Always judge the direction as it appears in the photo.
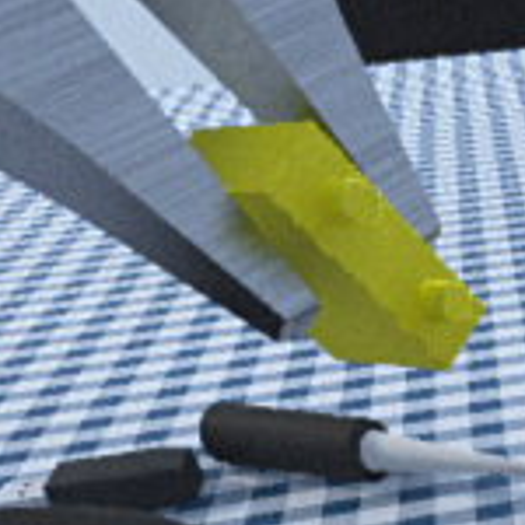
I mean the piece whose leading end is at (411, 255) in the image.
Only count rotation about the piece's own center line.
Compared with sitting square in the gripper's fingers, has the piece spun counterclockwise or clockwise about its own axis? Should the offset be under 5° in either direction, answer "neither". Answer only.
counterclockwise
